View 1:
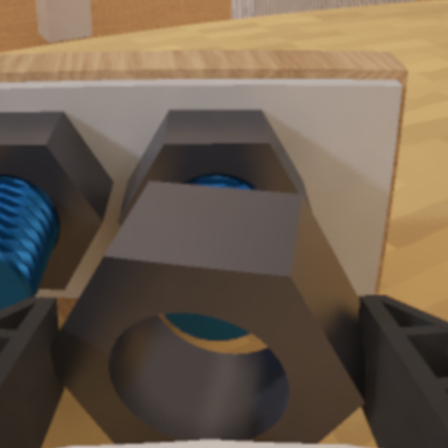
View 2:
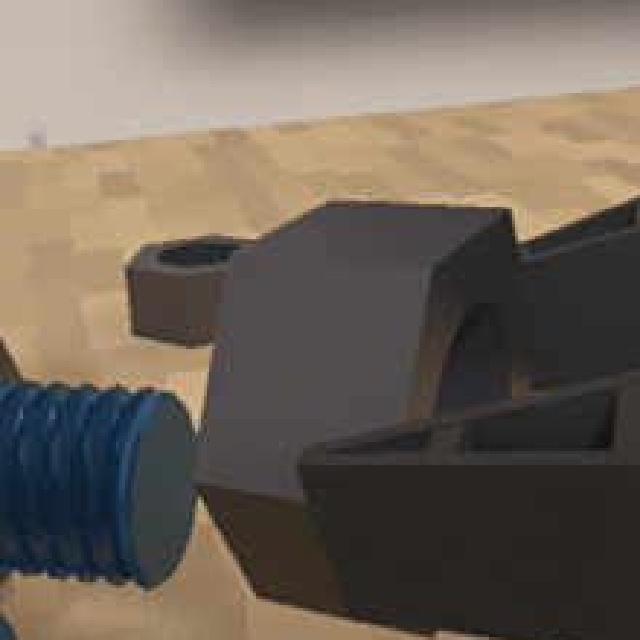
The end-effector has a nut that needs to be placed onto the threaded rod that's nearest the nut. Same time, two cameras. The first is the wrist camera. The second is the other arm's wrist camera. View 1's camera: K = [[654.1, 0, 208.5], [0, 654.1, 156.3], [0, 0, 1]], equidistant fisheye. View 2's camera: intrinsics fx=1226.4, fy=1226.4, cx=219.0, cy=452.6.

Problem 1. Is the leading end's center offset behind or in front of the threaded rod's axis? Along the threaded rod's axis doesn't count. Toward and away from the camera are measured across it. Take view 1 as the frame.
In front
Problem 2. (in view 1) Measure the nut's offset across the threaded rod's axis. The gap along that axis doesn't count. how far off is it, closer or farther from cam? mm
closer, 12.2 mm
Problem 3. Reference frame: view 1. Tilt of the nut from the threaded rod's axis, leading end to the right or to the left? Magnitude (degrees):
Right, 11.4 deg
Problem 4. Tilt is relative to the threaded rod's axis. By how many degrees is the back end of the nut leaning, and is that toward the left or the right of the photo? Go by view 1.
11.4°, toward the left.
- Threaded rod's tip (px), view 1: (218, 297)
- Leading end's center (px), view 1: (223, 295)
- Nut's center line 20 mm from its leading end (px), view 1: (197, 382)
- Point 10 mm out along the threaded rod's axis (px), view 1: (219, 332)
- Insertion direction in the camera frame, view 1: [0.00, -0.42, 0.91]
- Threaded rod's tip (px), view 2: (168, 489)
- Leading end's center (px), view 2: (292, 397)
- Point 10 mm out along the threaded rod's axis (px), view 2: (249, 496)
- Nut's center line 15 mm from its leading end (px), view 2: (422, 415)
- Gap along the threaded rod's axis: 15.5 mm
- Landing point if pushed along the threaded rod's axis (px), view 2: (159, 390)
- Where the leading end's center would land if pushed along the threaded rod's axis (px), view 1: (221, 242)
